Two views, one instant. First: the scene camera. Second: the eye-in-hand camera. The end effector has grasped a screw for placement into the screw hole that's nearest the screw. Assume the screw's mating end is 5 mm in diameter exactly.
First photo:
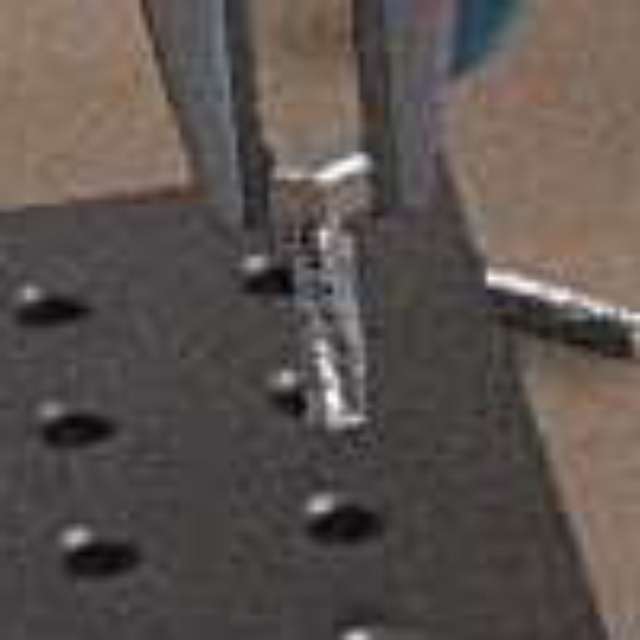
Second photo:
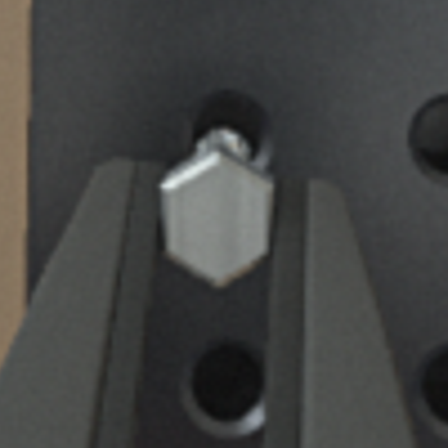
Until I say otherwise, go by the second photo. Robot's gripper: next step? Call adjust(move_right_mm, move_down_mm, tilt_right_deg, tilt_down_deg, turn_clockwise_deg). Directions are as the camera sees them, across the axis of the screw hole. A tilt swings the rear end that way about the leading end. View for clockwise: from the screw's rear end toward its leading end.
adjust(0.3, -0.4, 0, 0, 0)
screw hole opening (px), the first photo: [343, 517]
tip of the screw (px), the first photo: [337, 412]
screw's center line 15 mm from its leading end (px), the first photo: [323, 252]
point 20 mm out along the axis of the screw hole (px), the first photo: [325, 306]
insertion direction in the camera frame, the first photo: [0.09, 0.87, 0.48]
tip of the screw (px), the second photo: [222, 161]
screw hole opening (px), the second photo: [227, 137]
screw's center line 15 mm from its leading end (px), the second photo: [219, 195]
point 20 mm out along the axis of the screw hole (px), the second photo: [224, 177]
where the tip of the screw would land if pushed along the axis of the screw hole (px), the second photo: [224, 142]
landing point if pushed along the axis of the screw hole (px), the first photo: [346, 514]
